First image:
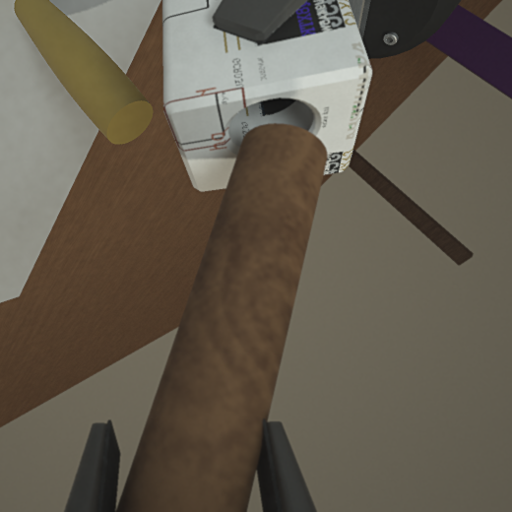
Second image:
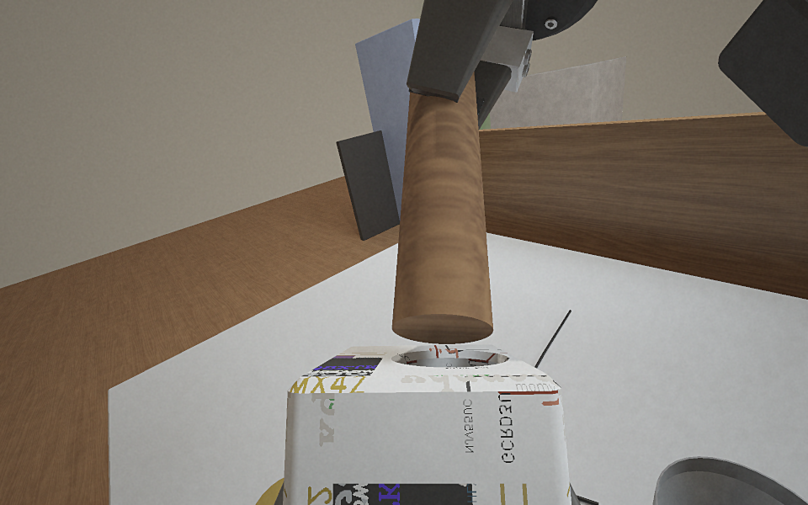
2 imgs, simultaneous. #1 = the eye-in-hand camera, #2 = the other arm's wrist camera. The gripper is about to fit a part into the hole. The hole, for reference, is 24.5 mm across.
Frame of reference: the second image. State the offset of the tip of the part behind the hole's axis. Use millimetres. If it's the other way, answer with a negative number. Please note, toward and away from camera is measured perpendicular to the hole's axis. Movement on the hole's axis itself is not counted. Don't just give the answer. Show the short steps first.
The second image: tip at (441, 330), hole at (448, 357)
The first image: tip at (283, 151), hole at (270, 131)
Let g be the gap along the axis, d the offset away from the second image's camera, and s the offset to the right in the second image
s ≈ -1.5 mm
In the second image it looks 6.0 mm out along the axis: 0.99 g + 0.14 d = 6.0
In the first image it looks 2.4 mm across the axis (right is positive): -0.99 d + 0.14 s = 2.4
Solving: g = 6.4 mm, d = -2.6 mm
Answer: -2.6

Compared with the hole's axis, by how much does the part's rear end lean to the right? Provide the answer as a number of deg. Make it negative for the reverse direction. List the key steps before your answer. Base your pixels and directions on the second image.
Tip at (441, 330)
50 mm back along its center line: (442, 173)
If it were straight, that would be at (435, 137)
The difference has a component of 5.4 px to the right
At about 3.47 px/mm, that's 5.4 / 3.47 = 1.6 mm
Its rear end leans asin(1.6 / 50) = 2° that way, so its tip points to the left
Answer: 2

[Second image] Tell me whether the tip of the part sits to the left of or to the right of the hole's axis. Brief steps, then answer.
Tip at (441, 330), hole at (448, 357)
Gap along the axis ≈ 6.5 mm
Pushed straight in, it lands at (442, 358)
Its miss has a component of 6.3 px to the left
Scale that way ≈ 4.18 px/mm
Offset = 6.3 / 4.18 = 1.5 mm
Answer: left

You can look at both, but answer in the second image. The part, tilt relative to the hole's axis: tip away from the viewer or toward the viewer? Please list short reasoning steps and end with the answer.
If it were straight, the part would be seen about 86° from end-on
It's seen about 107° from end-on
Its rear end leans 107 - 86 = 21° away from the viewer, so its tip points toward the viewer
Answer: toward

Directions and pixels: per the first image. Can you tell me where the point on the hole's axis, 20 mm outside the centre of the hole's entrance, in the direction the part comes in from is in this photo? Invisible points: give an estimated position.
(280, 190)

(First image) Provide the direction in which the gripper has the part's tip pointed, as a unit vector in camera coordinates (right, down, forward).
[0.35, -0.85, 0.40]

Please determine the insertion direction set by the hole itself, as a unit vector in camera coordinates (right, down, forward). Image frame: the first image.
[-0.01, -0.89, 0.46]

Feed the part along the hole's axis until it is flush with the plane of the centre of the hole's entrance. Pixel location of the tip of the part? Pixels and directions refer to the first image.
(279, 133)
